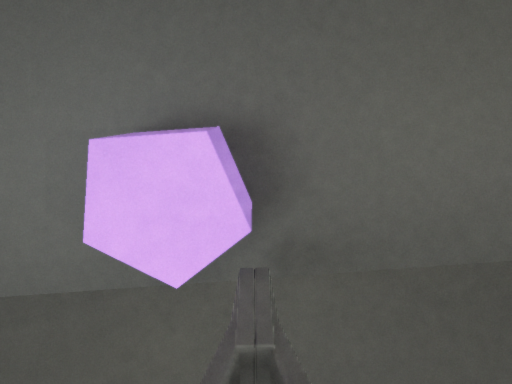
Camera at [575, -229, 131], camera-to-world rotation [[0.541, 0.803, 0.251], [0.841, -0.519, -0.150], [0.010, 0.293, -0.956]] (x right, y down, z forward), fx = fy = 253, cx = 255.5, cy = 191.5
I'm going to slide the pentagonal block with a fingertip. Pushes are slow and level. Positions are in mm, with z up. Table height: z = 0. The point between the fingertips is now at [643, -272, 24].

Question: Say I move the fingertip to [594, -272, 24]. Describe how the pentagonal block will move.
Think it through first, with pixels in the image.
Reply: The push goes from [254, 285] to [195, 206].
In the image, it goes mostly up.
The center of mass is at [175, 197]. Projected to the push's height, it's at [171, 201].
The push's line passes right of the center of mass.
Pushing up, right of the center of mass, turns it counterclockwise.
Answer: It slides, and turns counterclockwise by about 20° (seen from above).

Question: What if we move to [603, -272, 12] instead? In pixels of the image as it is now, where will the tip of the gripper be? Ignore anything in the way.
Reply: [210, 212]

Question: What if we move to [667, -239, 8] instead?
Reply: [328, 269]

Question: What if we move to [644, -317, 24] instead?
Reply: [184, 326]
